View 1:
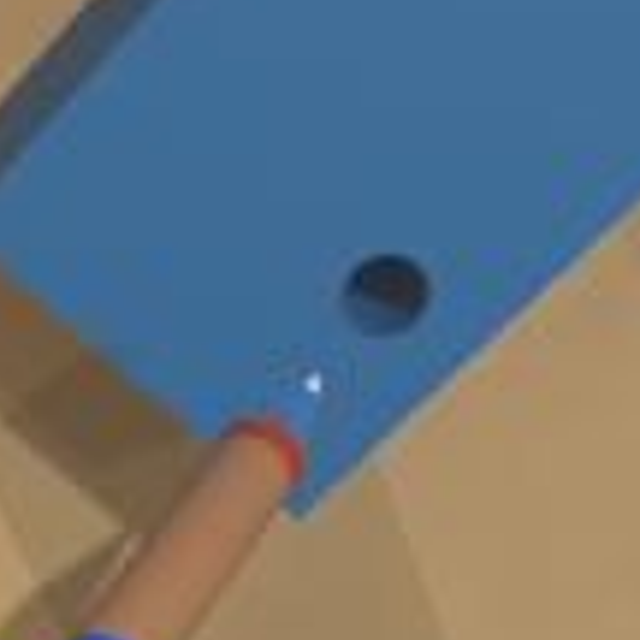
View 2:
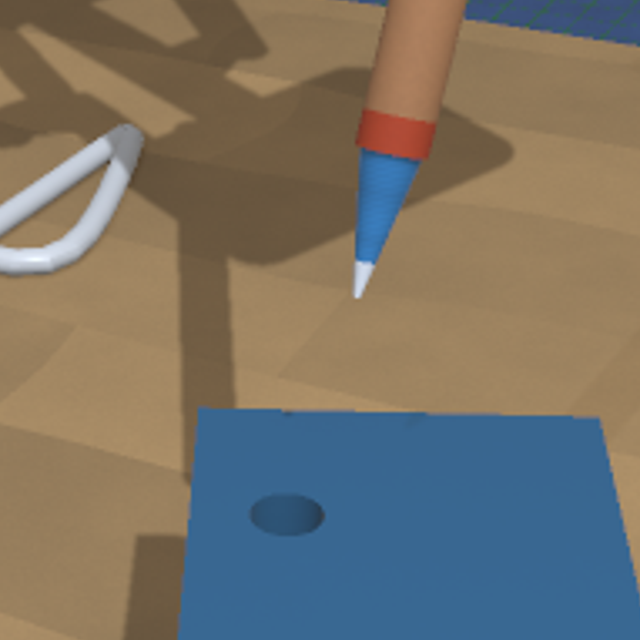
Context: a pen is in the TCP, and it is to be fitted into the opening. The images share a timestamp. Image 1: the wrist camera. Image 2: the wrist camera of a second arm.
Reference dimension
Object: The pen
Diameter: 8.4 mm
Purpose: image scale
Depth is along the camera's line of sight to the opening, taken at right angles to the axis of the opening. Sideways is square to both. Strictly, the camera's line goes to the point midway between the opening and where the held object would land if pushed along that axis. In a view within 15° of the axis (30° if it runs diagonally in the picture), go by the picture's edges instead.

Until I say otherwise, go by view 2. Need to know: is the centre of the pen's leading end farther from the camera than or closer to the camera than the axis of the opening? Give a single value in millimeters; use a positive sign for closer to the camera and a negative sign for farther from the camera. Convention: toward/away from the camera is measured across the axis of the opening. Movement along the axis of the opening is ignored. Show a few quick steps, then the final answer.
View 2: leading end at (356, 297), opening at (286, 514)
View 1: leading end at (316, 379), opening at (385, 296)
Let g be the gap along the axis, d the offset away from view 2's camera, and s the offset to the right in view 2
s ≈ 6.9 mm
In view 2 it looks 25.3 mm out along the axis: 0.82 g + 0.57 d - 0.01 s = 25.3
In view 1 it looks -8.1 mm across the axis (right is positive): -0.88 d - 0.47 s = -8.1
Solving: g = 27.1 mm, d = 5.5 mm
=> -5.5

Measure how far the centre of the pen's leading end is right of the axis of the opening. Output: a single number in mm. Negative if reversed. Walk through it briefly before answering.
Leading end at (356, 297), opening at (286, 514)
Gap along the axis ≈ 27.2 mm
Pushed straight in, it lands at (345, 492)
Its miss has a component of 57.1 px right
Scale that way ≈ 8.23 px/mm
Offset = 57.1 / 8.23 = 6.9 mm
=> 6.9

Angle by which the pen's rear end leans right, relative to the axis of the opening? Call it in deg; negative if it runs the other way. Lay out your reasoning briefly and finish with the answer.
Leading end at (356, 297)
30 mm back along its center line: (419, 32)
If it were straight, that would be at (371, 46)
The difference has a component of 50.0 px right
At about 9.37 px/mm, that's 50.0 / 9.37 = 5.3 mm
Its rear end leans asin(5.3 / 30) = 10° that way, so its leading end points left
=> 10

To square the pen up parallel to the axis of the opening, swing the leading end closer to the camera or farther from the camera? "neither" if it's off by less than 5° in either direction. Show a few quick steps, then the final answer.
If it were straight, the pen would be seen about 62° from end-on
It's seen about 81° from end-on
Its rear end leans 81 - 62 = 19° farther from the camera, so its leading end points closer to the camera
=> Farther
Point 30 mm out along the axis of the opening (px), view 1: (410, 396)
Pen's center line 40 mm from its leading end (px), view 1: (175, 576)
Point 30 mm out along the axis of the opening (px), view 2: (295, 296)
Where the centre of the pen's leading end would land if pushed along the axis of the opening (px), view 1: (301, 290)
